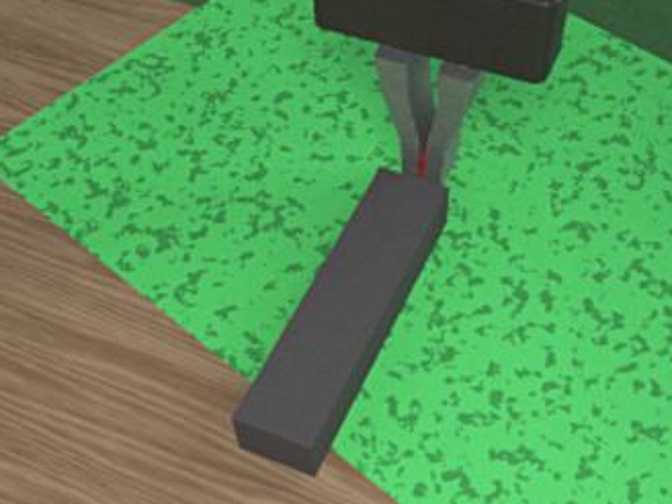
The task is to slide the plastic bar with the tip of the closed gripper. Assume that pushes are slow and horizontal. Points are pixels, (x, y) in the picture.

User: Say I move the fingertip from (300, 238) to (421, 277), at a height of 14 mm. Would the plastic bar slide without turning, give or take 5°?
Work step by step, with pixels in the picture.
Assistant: In the picture, it goes mostly right.
The center of mass is at (349, 310).
The push's line passes above the center of mass.
Pushing right, above the center of mass, turns it clockwise.
Answer: No
